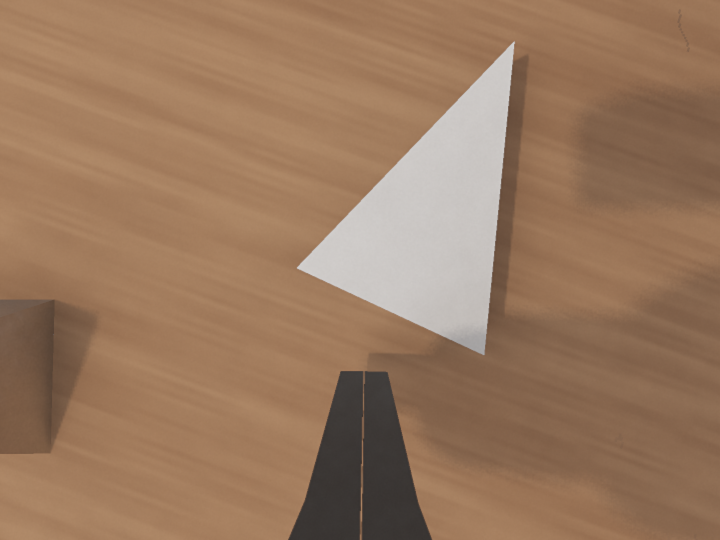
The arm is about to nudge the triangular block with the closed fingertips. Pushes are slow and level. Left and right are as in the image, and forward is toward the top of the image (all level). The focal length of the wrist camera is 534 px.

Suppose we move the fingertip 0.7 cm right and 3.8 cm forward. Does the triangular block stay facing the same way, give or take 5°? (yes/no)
no

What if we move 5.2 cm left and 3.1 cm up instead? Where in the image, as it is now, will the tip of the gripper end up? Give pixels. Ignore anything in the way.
[89, 405]

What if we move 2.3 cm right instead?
[456, 380]

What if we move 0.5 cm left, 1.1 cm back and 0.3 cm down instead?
[344, 425]
